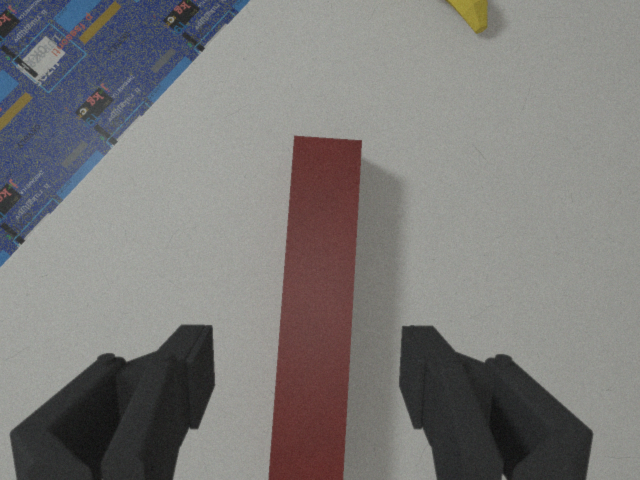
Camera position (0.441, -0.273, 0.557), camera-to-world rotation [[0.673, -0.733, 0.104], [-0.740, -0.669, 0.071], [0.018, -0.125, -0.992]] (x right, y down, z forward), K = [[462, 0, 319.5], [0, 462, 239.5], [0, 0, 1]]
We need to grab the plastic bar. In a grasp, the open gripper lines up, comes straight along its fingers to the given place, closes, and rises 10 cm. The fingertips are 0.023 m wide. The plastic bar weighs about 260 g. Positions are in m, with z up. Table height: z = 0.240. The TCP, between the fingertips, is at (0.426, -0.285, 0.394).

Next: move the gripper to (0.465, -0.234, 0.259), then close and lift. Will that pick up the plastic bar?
No
